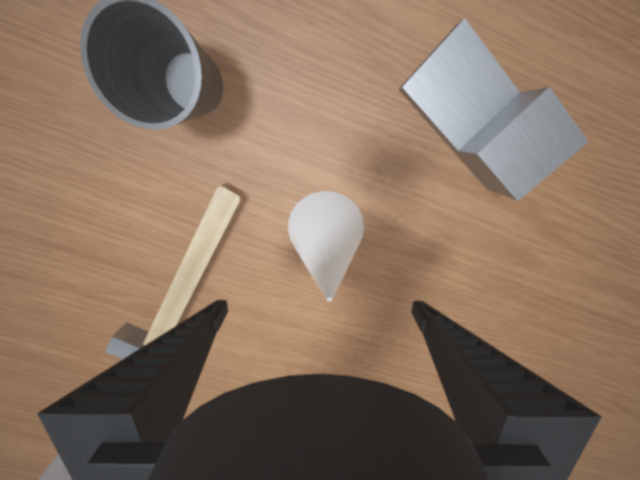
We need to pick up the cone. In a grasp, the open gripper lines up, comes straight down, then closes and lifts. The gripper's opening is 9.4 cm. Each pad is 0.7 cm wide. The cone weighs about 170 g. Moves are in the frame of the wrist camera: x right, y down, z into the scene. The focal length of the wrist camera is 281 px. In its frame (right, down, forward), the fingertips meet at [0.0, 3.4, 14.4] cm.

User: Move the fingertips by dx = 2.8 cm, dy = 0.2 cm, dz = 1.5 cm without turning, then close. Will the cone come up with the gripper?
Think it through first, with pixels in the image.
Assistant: Open fingertips: [285, 302] and [451, 302]
Their height above the table: 12.7 cm
Way in: clear.
Between the pads: nothing. They close 0.5 cm short of it.
Answer: No.

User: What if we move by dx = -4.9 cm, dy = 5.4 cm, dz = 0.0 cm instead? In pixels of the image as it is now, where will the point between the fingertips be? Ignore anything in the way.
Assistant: [223, 410]

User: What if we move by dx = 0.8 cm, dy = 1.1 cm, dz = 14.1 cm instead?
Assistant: [328, 284]

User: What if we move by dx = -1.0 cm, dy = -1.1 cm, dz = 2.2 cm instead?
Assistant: [302, 277]

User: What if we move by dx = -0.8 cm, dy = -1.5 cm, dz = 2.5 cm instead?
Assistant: [306, 270]

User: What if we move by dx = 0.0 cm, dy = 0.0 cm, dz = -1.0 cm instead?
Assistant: [319, 310]

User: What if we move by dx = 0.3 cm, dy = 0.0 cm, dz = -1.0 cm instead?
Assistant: [325, 310]

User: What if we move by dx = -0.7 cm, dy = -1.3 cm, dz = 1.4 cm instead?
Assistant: [307, 277]

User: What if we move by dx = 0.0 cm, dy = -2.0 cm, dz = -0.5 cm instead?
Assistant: [320, 266]
